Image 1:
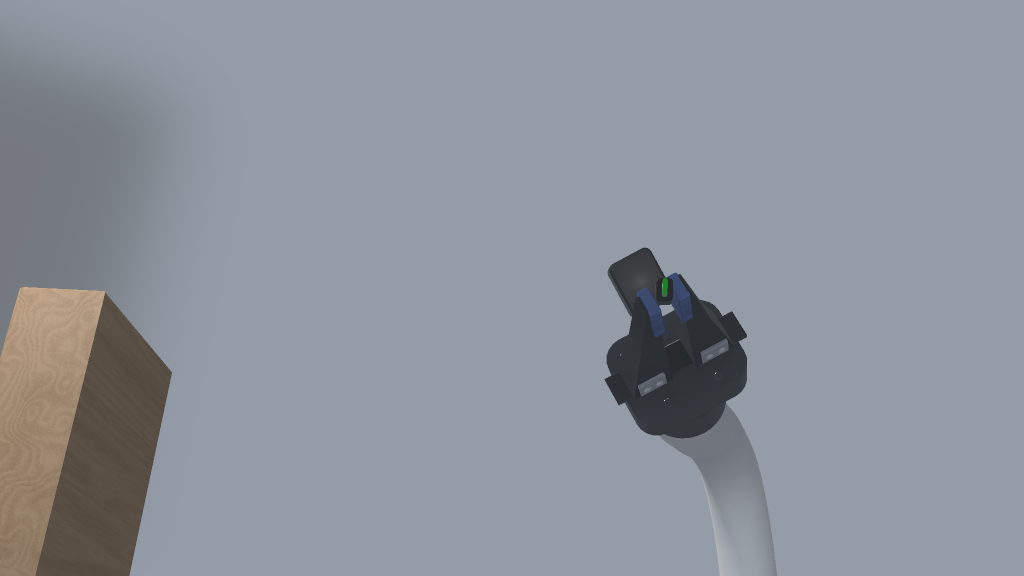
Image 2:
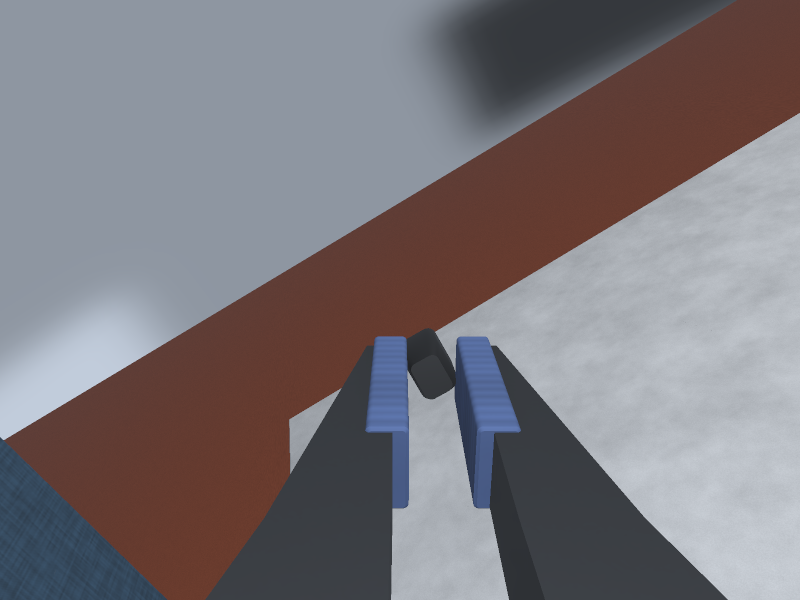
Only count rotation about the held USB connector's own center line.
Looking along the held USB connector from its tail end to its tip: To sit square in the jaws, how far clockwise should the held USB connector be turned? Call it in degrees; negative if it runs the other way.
30
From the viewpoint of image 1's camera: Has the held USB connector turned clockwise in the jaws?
yes
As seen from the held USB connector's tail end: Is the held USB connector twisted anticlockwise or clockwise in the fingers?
anticlockwise
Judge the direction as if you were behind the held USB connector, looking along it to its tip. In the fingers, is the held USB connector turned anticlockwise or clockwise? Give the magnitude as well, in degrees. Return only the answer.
anticlockwise, 30°
